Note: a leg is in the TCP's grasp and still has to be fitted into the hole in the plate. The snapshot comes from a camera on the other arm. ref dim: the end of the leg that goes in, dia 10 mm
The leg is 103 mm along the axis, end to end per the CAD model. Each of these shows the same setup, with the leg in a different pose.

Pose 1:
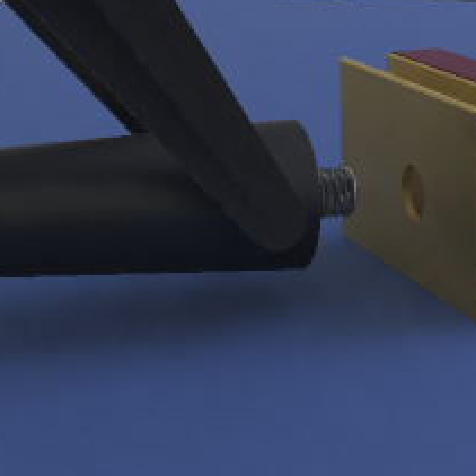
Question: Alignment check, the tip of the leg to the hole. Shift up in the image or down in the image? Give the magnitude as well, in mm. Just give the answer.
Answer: Down, 1.7 mm
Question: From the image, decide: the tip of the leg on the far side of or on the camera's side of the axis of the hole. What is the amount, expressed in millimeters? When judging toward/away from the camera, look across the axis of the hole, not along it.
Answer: Far side, 4.4 mm
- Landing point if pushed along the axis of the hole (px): (402, 185)
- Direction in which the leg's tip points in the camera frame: [0.92, -0.08, 0.38]

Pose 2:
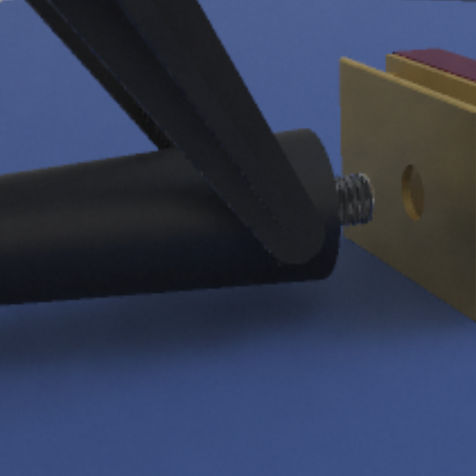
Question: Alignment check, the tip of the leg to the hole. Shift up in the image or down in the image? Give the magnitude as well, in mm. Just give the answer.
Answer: 0.0 mm
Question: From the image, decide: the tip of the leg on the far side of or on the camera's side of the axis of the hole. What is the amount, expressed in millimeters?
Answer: 0.0 mm
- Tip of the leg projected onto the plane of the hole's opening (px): (412, 192)
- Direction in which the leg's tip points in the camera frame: [0.92, -0.13, 0.38]
